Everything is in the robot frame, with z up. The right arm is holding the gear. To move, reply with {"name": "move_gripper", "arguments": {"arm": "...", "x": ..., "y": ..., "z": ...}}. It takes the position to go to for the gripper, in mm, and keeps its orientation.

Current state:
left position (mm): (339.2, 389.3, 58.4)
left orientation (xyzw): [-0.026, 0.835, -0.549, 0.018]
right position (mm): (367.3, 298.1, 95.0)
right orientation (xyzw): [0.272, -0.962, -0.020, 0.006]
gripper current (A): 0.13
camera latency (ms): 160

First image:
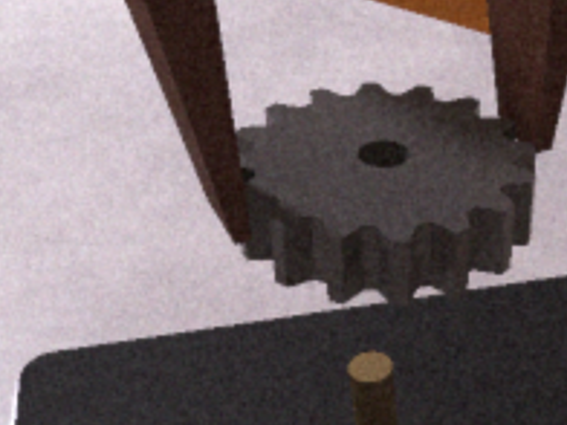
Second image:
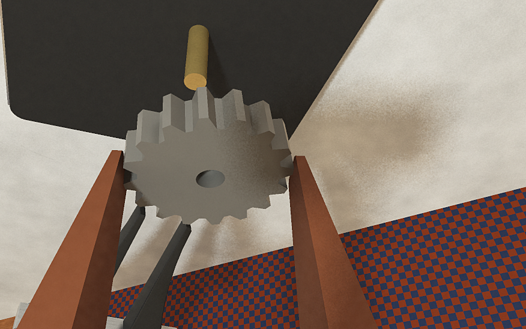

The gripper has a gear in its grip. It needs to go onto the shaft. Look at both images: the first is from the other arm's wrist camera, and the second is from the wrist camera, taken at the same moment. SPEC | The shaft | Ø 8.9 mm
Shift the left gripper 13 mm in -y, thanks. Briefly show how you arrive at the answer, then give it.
Now at (339.2, 389.3, 58.4)
Move by (0.0, -13.0, 0.0)
x: 339.2 + 0.0 = 339.2
y: 389.3 - 13.0 = 376.3
z: 58.4 + 0.0 = 58.4
So: {"name": "move_gripper", "arguments": {"arm": "left", "x": 339.2, "y": 376.3, "z": 58.4}}
